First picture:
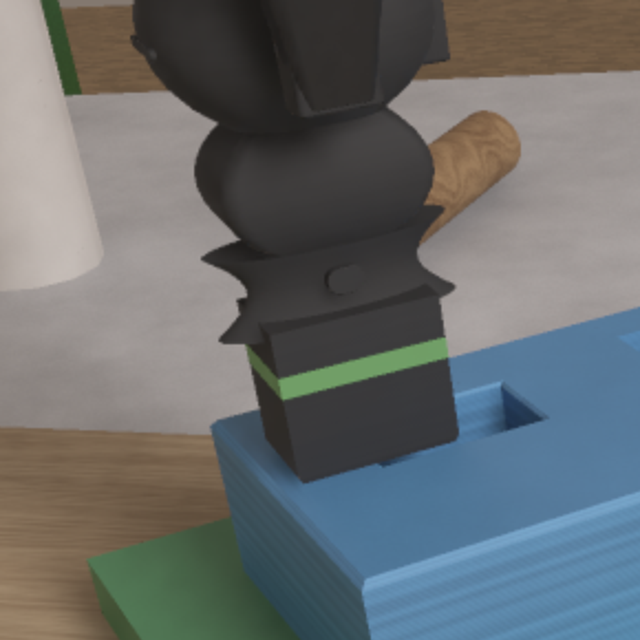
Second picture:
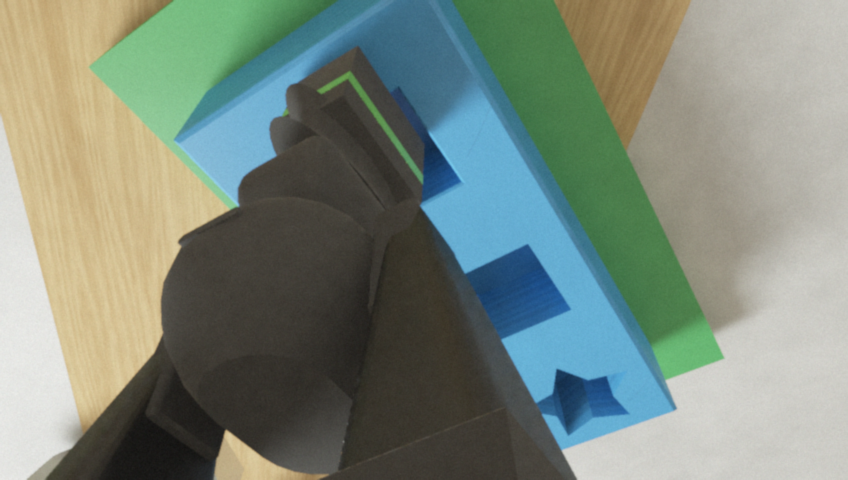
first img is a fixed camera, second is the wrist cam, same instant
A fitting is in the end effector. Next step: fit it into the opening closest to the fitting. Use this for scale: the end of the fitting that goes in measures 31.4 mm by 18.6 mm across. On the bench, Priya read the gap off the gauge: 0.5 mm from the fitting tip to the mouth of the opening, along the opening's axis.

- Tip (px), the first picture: (364, 443)
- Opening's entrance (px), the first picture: (444, 422)
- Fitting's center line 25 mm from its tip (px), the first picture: (342, 322)
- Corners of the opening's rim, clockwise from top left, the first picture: (342, 426), (500, 382), (545, 418), (383, 465)
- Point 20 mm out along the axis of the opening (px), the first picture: (428, 325)
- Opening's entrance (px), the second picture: (399, 156)
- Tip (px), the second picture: (363, 111)
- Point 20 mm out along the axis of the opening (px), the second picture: (398, 195)
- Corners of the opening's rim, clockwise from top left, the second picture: (333, 128), (397, 89), (462, 182), (401, 214)
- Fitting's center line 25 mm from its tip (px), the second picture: (352, 160)
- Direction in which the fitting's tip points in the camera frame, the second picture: [0.02, -0.62, 0.79]
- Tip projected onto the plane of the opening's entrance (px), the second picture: (363, 110)
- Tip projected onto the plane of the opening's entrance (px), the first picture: (364, 446)
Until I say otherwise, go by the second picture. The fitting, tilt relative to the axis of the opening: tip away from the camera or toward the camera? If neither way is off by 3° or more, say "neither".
neither
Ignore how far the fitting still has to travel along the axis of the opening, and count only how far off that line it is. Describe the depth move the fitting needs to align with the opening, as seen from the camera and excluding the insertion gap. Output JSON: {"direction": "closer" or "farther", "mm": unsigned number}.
{"direction": "farther", "mm": 12.5}
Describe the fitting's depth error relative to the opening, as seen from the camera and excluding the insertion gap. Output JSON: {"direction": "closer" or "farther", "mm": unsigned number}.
{"direction": "closer", "mm": 12.5}
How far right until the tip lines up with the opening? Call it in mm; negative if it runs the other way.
+10.8
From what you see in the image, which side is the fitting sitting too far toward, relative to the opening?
The left
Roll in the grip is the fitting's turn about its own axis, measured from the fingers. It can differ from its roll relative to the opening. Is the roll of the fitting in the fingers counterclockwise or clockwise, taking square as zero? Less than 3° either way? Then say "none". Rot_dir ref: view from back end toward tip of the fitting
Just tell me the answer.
none
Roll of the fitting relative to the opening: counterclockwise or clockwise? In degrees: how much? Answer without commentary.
Clockwise, 1°
